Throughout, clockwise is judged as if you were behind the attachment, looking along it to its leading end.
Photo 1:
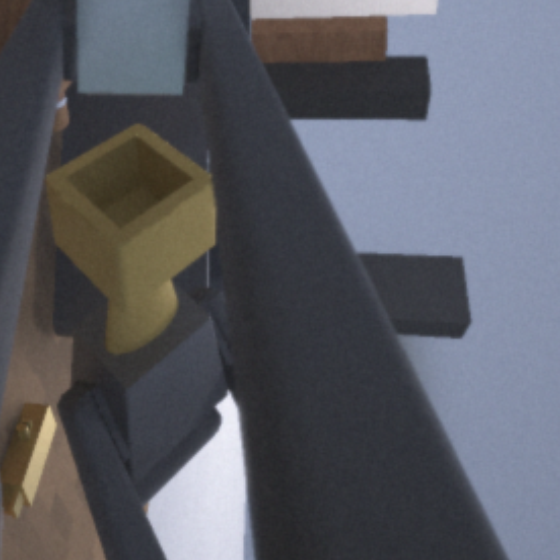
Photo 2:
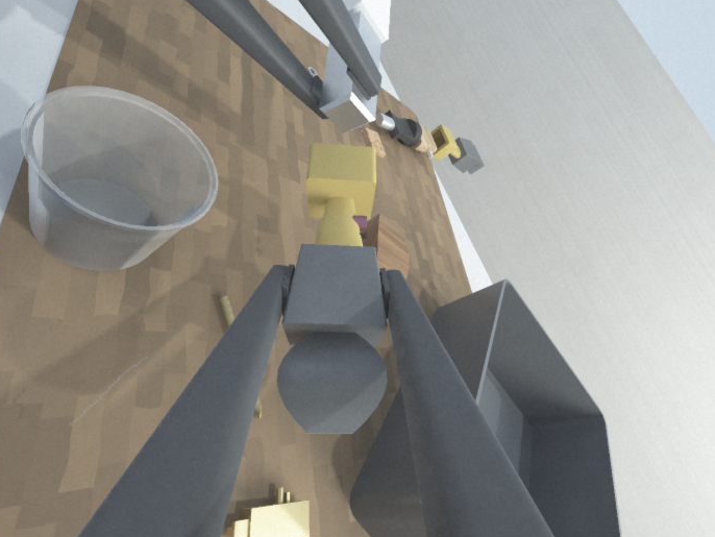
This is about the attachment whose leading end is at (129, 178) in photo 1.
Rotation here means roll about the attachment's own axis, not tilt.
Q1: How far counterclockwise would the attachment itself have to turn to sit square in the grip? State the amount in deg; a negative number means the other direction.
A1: 0
